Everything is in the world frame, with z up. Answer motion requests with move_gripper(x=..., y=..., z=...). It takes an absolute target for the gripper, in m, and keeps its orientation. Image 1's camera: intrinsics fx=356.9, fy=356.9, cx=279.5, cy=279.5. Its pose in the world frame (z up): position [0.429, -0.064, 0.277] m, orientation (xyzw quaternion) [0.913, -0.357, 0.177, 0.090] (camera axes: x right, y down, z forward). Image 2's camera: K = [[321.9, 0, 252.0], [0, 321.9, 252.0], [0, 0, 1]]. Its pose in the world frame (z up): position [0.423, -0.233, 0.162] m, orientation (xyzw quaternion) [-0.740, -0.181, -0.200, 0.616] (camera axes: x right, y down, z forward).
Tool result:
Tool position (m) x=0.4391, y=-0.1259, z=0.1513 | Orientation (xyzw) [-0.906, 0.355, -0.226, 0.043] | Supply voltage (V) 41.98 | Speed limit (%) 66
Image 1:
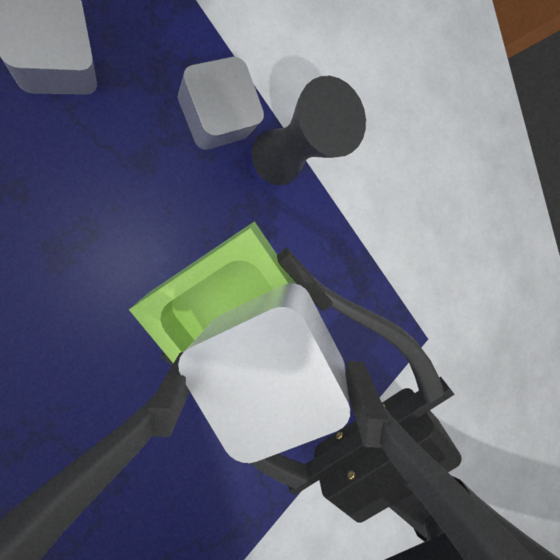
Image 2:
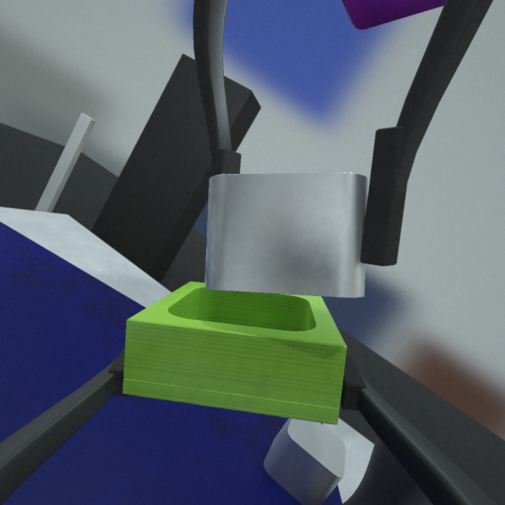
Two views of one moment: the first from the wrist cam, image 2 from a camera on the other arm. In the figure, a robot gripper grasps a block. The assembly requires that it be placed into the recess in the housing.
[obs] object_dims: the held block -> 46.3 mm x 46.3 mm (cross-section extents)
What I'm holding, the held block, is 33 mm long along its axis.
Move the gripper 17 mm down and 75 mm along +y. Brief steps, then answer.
Now at x=0.4391, y=-0.1259, z=0.1513
Move by x=0.0000, y=0.0750, z=-0.0170
x: 0.4391 + 0.0000 = 0.4391
y: -0.1259 + 0.0750 = -0.0509
z: 0.1513 - 0.0170 = 0.1343
Answer: move_gripper(x=0.4391, y=-0.0509, z=0.1343)

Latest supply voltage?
41.98 V
